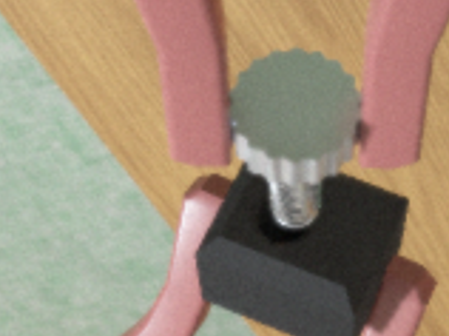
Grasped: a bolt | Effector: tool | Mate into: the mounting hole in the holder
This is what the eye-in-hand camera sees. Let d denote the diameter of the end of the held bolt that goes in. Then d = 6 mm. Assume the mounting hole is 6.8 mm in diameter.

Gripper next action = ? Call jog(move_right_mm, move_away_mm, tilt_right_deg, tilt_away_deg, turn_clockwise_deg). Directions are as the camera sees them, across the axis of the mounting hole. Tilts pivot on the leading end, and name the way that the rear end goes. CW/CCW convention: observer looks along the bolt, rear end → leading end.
jog(-1.5, 0.7, 0, 0, 0)
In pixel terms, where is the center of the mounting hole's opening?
[283, 215]
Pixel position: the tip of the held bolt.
[294, 207]
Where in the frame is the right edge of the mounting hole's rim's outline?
[310, 215]
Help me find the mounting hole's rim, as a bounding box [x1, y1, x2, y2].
[256, 192, 310, 239]
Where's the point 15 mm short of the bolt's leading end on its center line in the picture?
[295, 142]
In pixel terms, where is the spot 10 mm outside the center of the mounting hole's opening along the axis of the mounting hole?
[282, 175]
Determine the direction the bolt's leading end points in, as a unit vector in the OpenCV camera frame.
[-0.03, 0.38, 0.93]
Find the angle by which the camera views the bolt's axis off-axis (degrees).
29
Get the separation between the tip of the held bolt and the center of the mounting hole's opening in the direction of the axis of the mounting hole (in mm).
4
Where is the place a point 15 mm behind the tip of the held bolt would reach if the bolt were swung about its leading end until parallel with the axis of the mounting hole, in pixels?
[295, 142]
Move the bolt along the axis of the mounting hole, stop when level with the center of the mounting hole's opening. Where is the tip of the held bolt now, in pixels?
[294, 221]
